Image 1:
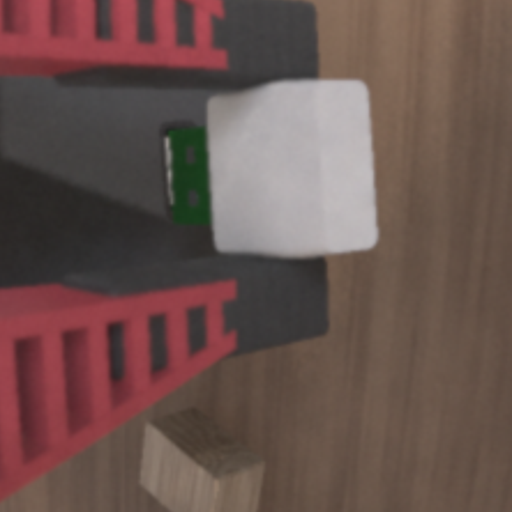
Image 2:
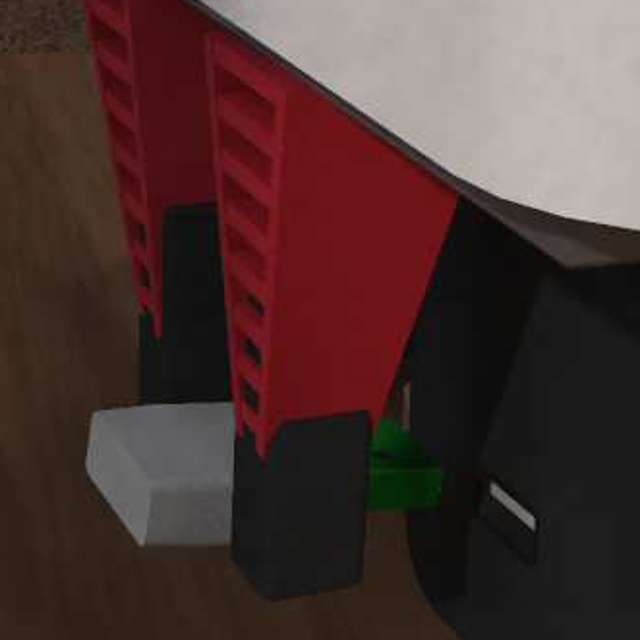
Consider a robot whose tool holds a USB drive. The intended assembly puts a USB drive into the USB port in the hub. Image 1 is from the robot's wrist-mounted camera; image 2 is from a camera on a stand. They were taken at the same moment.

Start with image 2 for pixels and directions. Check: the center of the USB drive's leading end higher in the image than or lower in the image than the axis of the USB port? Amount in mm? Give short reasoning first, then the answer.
Leading end at (415, 461), USB port at (505, 514)
Gap along the axis ≈ 11.0 mm
Pushed straight in, it lands at (508, 446)
Its miss has a component of 66.2 px toward the top of the picture
Scale that way ≈ 9.48 px/mm
Offset = 66.2 / 9.48 = 7.0 mm
Final answer: higher, 7.0 mm
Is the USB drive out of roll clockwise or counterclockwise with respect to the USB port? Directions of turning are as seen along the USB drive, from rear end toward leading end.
clockwise
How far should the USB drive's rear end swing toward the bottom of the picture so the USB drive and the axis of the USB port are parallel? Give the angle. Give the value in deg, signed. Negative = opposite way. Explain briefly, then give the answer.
Leading end at (415, 461)
30 mm back along its center line: (142, 475)
If it were straight, that would be at (135, 505)
The difference has a component of 28.1 px toward the top of the picture
At about 10.47 px/mm, that's 28.1 / 10.47 = 2.7 mm
Its rear end leans asin(2.7 / 30) = 5° that way, so its leading end points toward the bottom of the picture
Final answer: 5
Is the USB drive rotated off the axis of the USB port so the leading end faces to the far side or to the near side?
far side
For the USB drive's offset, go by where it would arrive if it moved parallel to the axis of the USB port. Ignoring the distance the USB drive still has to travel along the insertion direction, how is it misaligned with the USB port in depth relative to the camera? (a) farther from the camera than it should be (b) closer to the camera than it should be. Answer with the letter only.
b
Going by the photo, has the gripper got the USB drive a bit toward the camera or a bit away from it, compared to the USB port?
A bit toward the camera, 3.3 mm.
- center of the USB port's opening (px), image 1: (181, 170)
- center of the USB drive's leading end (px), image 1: (184, 177)
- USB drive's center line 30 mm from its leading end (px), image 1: (331, 166)
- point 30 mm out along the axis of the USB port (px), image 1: (332, 166)
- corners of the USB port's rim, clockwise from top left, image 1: (164, 128), (192, 126), (198, 210), (171, 214)
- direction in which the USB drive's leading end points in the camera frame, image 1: [-0.52, 0.11, 0.85]
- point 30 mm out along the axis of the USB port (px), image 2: (242, 560)
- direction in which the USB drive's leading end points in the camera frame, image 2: [0.87, 0.01, 0.49]
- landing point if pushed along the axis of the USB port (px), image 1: (137, 177)
